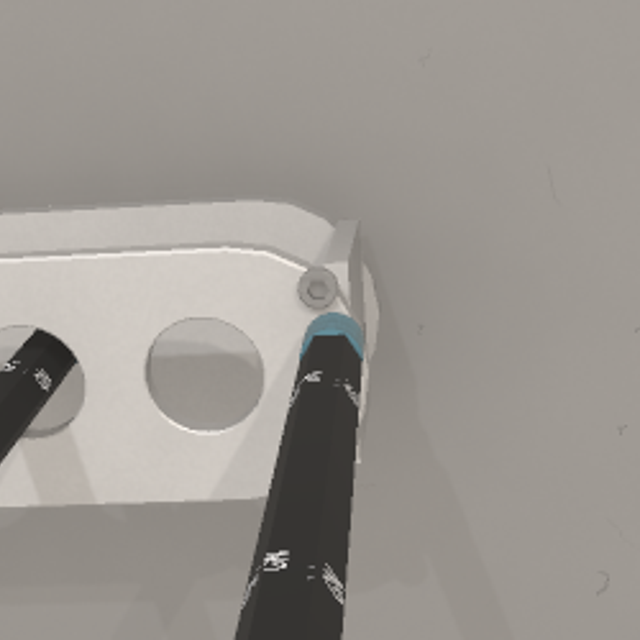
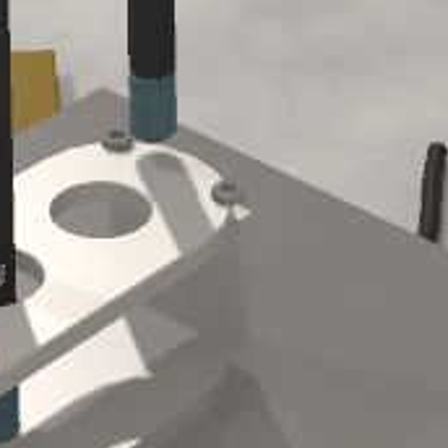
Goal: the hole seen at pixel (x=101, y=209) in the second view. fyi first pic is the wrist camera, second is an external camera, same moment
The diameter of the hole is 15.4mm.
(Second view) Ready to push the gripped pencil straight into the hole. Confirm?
Not yet. Swing the gripped pencil's tail end 4 deg to the near side, pivoting on its leading end. Move the gripped pencil 8.0 mm left and 16.2 mm to the near side. Then push it straight in.
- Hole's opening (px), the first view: (204, 376)
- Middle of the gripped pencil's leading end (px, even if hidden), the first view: (334, 340)
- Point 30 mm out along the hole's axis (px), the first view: (163, 460)
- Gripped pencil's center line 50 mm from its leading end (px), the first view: (315, 461)
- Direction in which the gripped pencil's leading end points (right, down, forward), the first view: [0.06, -0.28, 0.96]
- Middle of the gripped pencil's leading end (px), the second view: (153, 134)
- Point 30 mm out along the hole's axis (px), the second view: (100, 36)
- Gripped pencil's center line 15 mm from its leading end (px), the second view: (151, 47)
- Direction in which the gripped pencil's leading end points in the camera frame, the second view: [-0.01, 0.91, 0.41]
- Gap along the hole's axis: 3.3 mm
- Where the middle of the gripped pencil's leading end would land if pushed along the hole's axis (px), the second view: (152, 152)
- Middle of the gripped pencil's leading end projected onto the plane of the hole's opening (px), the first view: (336, 332)
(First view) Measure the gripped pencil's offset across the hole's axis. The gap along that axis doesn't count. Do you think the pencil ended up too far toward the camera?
Yes
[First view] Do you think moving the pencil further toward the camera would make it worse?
Yes
